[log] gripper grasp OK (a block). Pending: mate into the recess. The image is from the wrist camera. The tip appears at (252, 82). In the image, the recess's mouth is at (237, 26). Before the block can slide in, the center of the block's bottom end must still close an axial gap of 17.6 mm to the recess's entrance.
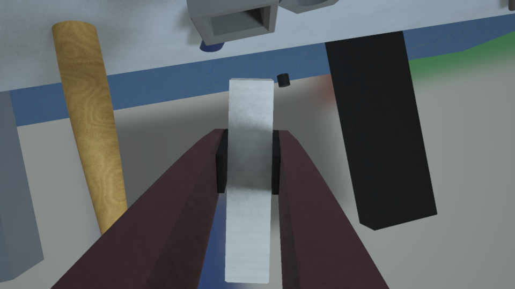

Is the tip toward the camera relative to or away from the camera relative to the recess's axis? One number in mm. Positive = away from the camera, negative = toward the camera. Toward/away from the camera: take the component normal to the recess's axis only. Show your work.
Tip at (252, 82), recess at (237, 26)
Gap along the axis ≈ 17.6 mm
Pushed straight in, it lands at (242, 32)
Its miss has a component of 7.1 px away from the camera
Scale that way ≈ 1.1 px/mm
Offset = 7.1 / 1.1 = 6.5 mm
Final answer: 6.5
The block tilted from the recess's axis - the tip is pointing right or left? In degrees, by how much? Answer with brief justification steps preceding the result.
Tip at (252, 82)
50 mm back along its center line: (249, 224)
If it were straight, that would be at (280, 221)
The difference has a component of 30.7 px left
At about 2.84 px/mm, that's 30.7 / 2.84 = 10.8 mm
Its rear end leans asin(10.8 / 50) = 12° that way, so its tip points right
Final answer: 12 degrees right
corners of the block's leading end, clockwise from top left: (232, 78), (271, 78), (270, 85), (235, 85)
